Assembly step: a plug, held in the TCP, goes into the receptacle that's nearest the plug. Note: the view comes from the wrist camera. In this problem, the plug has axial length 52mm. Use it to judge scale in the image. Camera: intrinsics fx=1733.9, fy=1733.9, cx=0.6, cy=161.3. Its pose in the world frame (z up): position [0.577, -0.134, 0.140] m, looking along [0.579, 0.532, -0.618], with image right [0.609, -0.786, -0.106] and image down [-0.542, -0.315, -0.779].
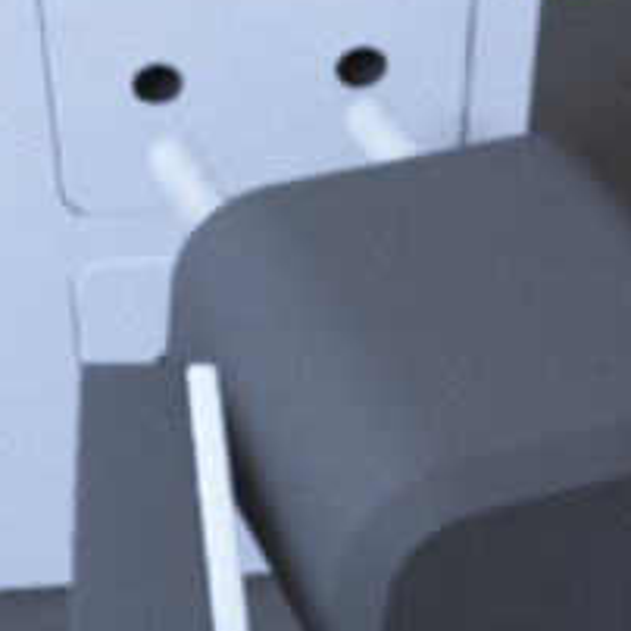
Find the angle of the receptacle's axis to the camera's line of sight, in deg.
36°

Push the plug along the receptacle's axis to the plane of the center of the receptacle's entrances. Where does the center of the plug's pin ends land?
(259, 78)

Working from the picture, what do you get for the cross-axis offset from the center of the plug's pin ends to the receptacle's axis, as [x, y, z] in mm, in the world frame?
[0.0, 0.0, 0.3]

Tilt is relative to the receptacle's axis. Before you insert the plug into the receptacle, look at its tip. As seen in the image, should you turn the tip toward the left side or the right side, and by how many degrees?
The right side, 17 degrees

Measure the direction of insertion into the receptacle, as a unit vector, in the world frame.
[0.79, 0.61, 0.00]

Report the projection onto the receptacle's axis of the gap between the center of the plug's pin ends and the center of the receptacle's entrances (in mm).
8.3 mm

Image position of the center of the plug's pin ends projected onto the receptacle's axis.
(269, 129)

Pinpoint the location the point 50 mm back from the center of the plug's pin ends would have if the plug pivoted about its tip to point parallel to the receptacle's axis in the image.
(354, 583)

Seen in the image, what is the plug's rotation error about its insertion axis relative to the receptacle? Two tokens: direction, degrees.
clockwise 6

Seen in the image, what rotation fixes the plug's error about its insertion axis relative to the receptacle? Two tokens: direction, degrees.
anticlockwise 6

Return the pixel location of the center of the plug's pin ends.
(269, 132)

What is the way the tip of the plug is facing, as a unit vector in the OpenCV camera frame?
[-0.29, -0.58, 0.76]
